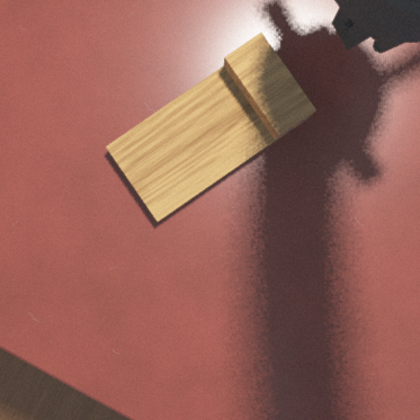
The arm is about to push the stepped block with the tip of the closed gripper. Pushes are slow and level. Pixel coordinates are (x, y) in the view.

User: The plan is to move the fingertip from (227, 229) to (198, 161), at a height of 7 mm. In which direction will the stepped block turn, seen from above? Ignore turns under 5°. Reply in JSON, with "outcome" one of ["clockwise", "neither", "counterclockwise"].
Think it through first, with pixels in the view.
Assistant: In the view, it goes mostly up.
The center of mass is at (222, 121).
The push's line passes left of the center of mass.
Pushing up, left of the center of mass, turns it clockwise.
Answer: {"outcome": "clockwise"}
